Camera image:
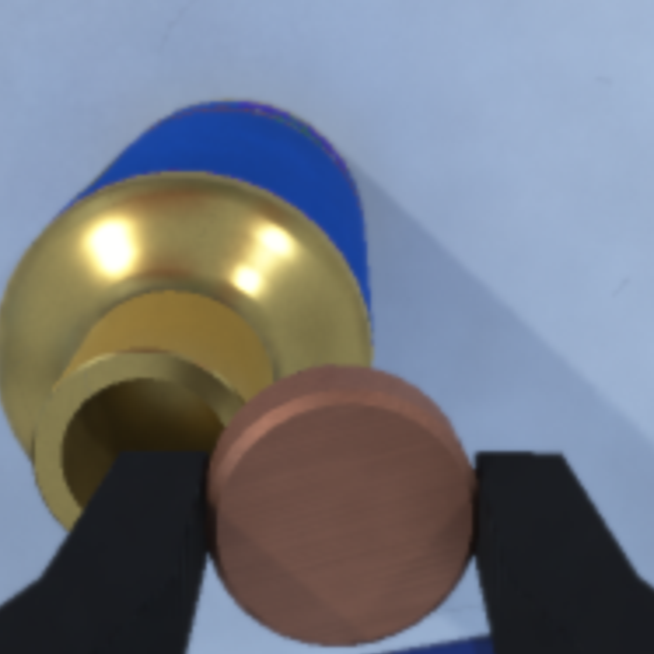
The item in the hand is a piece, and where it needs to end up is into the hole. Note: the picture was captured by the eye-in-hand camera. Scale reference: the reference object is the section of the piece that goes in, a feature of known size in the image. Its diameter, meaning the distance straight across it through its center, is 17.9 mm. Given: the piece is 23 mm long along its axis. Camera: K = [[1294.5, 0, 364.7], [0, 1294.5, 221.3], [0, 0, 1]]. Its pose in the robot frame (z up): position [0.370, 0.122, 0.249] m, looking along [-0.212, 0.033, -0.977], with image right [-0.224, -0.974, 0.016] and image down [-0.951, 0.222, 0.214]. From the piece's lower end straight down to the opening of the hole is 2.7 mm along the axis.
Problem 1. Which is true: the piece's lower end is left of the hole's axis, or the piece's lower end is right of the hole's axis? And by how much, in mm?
Right, 18 mm
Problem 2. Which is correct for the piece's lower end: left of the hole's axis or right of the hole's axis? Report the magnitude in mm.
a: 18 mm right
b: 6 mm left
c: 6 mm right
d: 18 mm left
a
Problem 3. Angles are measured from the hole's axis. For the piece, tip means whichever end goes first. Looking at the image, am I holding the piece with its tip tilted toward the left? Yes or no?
Yes
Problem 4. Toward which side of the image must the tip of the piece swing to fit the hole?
Right
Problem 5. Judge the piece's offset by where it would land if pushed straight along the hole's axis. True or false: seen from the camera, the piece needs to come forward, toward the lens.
False
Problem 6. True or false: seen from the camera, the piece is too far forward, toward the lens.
True
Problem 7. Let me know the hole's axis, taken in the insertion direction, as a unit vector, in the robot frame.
[0.00, 0.00, -1.00]
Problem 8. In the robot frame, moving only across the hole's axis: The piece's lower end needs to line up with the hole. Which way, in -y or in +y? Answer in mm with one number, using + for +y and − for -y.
20
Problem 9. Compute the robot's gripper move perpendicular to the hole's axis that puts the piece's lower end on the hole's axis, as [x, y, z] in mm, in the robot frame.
[0.3, 20.3, 0.0]
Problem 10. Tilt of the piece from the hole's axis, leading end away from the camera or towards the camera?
Away
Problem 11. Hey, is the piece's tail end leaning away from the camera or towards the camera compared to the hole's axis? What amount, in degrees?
Towards, 2°
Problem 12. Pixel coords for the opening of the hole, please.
[146, 459]
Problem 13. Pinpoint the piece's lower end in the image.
[326, 430]
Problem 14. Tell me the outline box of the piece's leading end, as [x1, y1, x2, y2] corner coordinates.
[257, 365, 395, 495]
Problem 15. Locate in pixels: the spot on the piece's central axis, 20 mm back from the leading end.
[342, 509]
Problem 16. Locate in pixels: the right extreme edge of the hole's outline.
[230, 476]
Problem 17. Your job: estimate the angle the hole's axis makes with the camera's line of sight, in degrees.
24°
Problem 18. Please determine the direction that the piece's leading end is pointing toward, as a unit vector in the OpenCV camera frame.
[-0.10, -0.21, 0.97]
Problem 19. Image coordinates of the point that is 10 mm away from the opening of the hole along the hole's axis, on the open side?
[132, 498]
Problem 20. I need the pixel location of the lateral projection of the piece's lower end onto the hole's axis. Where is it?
[143, 469]
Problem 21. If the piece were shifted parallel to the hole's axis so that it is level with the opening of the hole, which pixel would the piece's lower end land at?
[327, 421]
